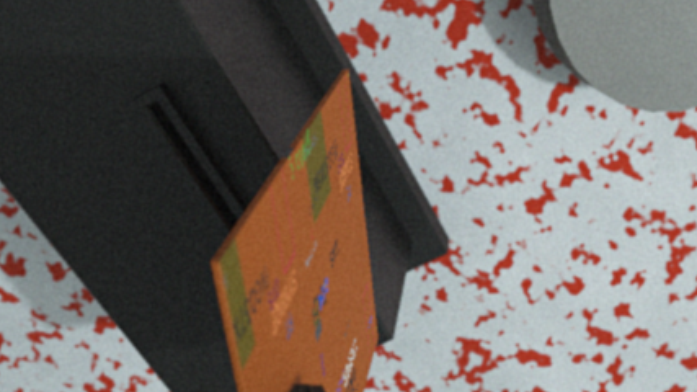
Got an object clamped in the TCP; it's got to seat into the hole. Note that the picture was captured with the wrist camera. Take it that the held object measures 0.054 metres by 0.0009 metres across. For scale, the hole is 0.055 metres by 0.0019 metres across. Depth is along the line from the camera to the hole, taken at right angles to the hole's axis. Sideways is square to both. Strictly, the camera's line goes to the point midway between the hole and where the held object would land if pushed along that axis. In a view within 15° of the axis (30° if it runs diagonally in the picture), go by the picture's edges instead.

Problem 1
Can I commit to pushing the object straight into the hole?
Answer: No. Roll the object 25 degrees counterclockwise, as seen from its back end. Shift the object 18.6 mm left and 16.7 mm to the far side. Then slide it straight in.

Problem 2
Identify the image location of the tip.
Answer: (362, 214)

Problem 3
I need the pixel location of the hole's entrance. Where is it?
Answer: (240, 234)

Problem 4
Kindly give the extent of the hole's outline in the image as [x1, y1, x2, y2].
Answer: [149, 106, 318, 345]

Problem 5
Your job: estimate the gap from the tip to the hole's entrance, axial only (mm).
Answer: 2.0 mm

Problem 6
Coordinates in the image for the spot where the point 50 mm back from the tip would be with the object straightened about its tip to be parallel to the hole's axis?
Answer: (321, 332)

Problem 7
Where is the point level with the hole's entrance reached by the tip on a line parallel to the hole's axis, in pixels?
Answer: (363, 210)
